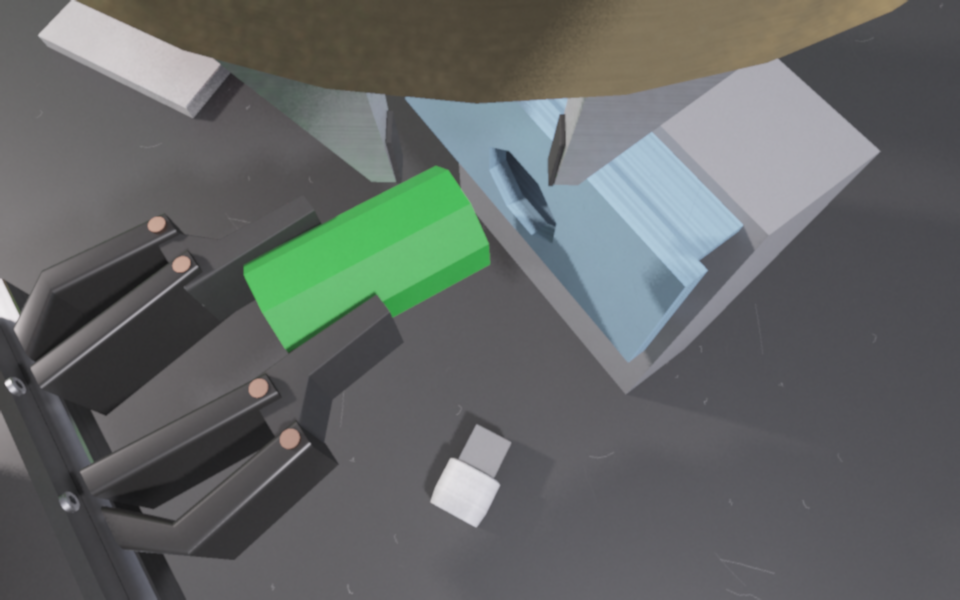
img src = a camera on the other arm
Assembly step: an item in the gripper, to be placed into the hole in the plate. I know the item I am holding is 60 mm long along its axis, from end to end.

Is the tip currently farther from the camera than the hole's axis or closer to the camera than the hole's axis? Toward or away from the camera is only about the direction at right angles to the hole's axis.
farther
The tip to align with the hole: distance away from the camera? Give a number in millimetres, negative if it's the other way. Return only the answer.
-3.6
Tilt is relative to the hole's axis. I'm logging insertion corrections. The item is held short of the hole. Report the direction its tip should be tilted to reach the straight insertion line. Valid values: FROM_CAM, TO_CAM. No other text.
FROM_CAM
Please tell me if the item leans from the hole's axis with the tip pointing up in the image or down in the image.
down
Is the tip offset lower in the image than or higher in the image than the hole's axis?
higher
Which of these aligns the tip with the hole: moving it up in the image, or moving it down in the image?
down
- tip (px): (462, 215)
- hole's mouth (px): (521, 195)
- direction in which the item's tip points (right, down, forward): [0.86, -0.48, 0.17]
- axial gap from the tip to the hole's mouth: 16.7 mm
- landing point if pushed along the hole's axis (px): (509, 184)
